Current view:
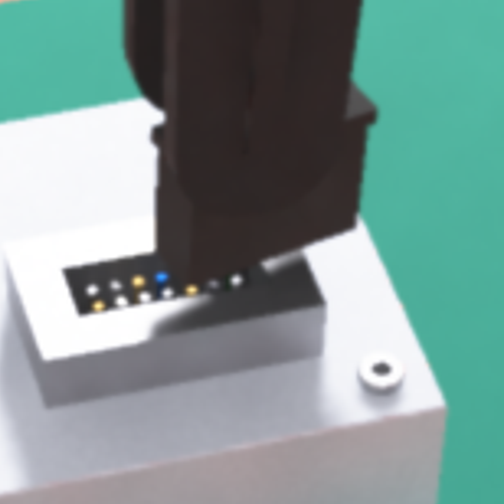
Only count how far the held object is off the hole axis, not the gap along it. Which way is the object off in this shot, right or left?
It's off to the right.
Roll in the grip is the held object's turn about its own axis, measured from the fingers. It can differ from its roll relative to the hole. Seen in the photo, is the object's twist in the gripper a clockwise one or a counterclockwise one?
It's a counterclockwise twist.
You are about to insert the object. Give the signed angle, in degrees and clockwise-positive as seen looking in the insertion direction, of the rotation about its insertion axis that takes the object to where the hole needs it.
+14°
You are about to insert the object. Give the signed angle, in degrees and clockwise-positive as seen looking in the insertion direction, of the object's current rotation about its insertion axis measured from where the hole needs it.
-14°
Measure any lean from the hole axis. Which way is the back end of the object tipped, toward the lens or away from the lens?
Away from the lens
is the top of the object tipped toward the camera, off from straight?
no
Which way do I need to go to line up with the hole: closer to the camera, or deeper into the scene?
Closer to the camera.
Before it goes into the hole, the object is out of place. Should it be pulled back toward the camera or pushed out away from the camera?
Pulled back
